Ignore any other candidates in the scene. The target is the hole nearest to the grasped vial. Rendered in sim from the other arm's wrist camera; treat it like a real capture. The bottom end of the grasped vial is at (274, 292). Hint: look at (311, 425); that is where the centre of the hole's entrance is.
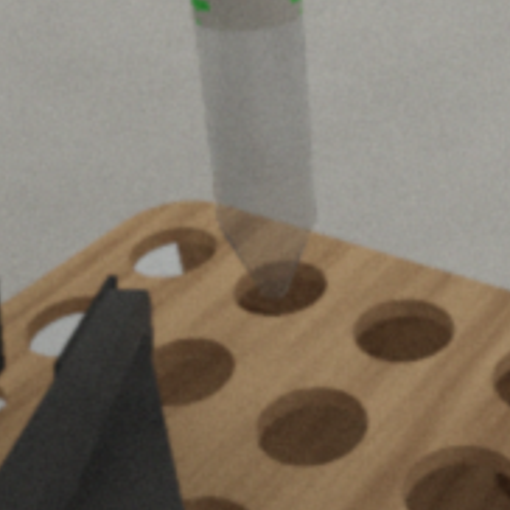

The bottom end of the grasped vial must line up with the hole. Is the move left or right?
right
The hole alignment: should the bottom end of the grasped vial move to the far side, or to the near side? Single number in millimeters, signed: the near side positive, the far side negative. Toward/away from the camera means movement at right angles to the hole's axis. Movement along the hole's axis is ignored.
1.8
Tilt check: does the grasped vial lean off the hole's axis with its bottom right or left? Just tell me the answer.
left
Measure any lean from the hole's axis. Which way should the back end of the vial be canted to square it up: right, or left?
It should be canted left.
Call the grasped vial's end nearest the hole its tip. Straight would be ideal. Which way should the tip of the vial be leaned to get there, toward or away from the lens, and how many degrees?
Away from the lens, 2°
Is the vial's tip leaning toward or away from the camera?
It's leaning toward the camera.
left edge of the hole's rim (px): (254, 434)
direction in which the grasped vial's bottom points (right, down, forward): [0.05, 0.87, 0.49]
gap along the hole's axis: 21.8 mm
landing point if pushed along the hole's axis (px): (294, 419)
